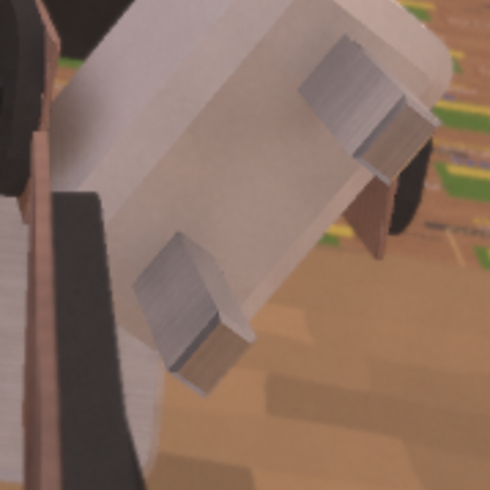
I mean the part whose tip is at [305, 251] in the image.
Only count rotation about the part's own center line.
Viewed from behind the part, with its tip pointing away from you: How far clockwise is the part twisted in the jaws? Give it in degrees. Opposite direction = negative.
-30
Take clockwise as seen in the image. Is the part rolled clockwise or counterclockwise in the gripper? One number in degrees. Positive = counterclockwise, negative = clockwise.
-30
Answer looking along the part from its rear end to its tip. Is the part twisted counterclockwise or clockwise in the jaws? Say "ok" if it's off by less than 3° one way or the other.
Counterclockwise
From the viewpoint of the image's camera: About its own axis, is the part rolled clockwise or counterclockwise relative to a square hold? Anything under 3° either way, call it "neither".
Clockwise
